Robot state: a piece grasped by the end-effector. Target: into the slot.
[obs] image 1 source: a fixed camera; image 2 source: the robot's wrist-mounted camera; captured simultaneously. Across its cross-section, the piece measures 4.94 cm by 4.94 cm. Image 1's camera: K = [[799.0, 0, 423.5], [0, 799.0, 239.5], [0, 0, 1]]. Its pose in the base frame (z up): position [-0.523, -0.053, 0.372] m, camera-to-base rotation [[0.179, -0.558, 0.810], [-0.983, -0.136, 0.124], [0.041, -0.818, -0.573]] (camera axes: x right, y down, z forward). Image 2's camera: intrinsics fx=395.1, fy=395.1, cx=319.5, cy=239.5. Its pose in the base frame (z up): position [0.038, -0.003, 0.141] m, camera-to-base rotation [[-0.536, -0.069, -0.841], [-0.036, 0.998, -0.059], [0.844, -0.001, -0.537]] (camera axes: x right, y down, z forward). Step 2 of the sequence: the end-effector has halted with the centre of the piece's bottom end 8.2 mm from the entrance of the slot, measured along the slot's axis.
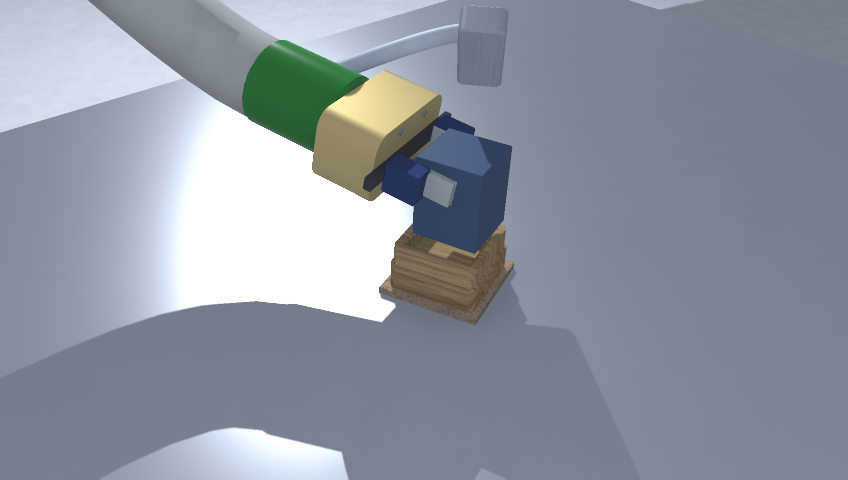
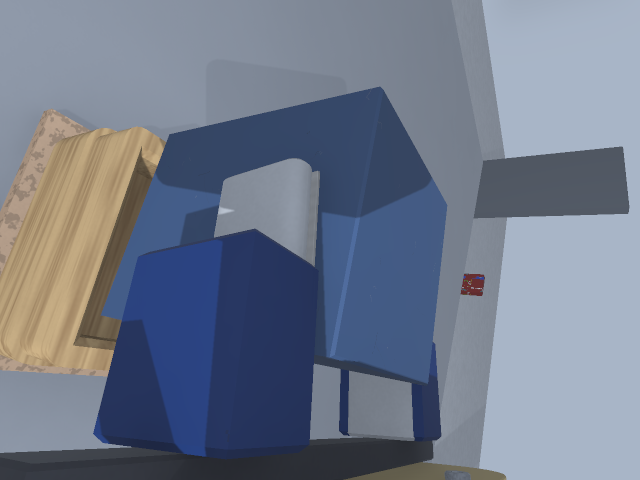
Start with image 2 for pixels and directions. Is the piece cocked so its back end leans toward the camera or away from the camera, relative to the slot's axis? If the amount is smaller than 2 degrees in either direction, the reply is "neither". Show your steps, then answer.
Leading end at [207, 252]
50 mm back along its center line: [357, 255]
If it were straight, that would be at [356, 255]
The difference has a component of 0.1 px away from the camera
At about 1.98 px/mm, that's 0.1 / 1.98 = 0.1 mm
Its back end leans asin(0.1 / 50) = 0° that way
Answer: neither

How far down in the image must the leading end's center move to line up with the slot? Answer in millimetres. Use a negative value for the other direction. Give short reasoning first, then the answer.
Leading end at [207, 252], slot at [190, 267]
Gap along the axis ≈ 8.2 mm
Pushed straight in, it lands at [189, 251]
Its miss has a component of 15.4 px up in the image
Scale that way ≈ 3.22 px/mm
Offset = 15.4 / 3.22 = 4.8 mm
Answer: 4.8

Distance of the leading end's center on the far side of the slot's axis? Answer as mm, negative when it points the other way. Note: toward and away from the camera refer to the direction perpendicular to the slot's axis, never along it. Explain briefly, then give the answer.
Image 2: leading end at [207, 252], slot at [190, 267]
Image 1: leading end at [458, 226], slot at [451, 235]
Let g be the gap along the axis, d the offset away from image 2's camera, and s the offset downward in image 2
s ≈ -4.8 mm
In image 2 it looks 4.4 mm out along the axis: 0.64 g + 0.77 d + 0.02 s = 4.4
In image 1 it looks 6.9 mm out along the axis: 0.82 g - 0.56 d + 0.06 s = 6.9
Solving: g = 8.1 mm, d = -0.9 mm
Answer: -0.9

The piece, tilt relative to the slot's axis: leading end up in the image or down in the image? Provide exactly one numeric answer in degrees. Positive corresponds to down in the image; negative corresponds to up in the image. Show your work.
Leading end at [207, 252]
50 mm back along its center line: [357, 255]
If it were straight, that would be at [356, 255]
The difference has a component of 0.0 px up in the image
At about 4.32 px/mm, that's 0.0 / 4.32 = 0.0 mm
Its back end leans asin(0.0 / 50) = 0° that way
Answer: 0

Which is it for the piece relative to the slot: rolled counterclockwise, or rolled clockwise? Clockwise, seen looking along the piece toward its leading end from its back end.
Clockwise

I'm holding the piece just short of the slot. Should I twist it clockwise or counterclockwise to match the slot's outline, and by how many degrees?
Counterclockwise, 3 degrees.
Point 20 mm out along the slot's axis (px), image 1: [453, 212]
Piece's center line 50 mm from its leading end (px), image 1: [463, 166]
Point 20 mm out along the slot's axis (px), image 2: [237, 269]
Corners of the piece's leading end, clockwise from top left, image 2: [169, 137], [274, 213], [239, 347], [102, 313]
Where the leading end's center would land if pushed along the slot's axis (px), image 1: [457, 236]
